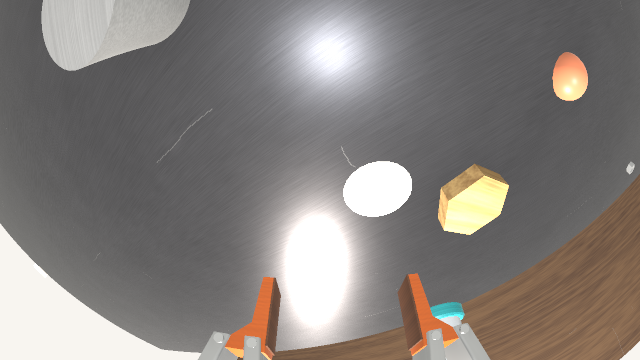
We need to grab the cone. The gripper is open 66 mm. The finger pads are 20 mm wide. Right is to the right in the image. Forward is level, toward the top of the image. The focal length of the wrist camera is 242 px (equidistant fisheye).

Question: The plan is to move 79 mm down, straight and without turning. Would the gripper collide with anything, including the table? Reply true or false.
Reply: true

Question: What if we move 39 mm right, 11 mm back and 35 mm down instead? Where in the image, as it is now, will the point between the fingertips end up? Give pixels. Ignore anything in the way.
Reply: (395, 247)

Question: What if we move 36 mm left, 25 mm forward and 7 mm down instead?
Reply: (267, 248)

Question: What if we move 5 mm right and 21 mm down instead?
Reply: (348, 256)
